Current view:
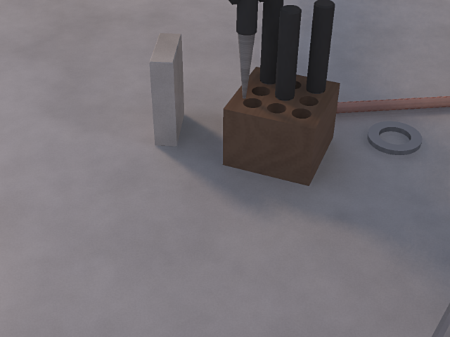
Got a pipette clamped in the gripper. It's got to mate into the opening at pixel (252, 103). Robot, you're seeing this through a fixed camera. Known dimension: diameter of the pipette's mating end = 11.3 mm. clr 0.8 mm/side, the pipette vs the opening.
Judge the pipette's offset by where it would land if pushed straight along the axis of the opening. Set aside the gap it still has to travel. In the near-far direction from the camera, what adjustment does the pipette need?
Move it nearer the camera.

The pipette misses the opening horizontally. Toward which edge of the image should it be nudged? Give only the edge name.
right

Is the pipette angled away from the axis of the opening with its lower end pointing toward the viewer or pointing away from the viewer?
toward
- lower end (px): [244, 98]
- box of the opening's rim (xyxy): [243, 98, 262, 108]
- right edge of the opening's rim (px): [262, 103]
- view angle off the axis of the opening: 58.9 degrees
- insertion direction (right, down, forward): [0.00, 0.80, 0.60]
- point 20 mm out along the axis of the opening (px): [253, 76]
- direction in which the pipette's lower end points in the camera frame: [-0.02, 0.88, 0.47]

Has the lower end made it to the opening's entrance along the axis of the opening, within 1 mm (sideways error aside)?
yes
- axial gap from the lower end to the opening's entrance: 0.9 mm
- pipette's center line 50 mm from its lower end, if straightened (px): [246, 28]
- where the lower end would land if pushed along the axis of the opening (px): [244, 99]
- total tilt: 9.0 degrees
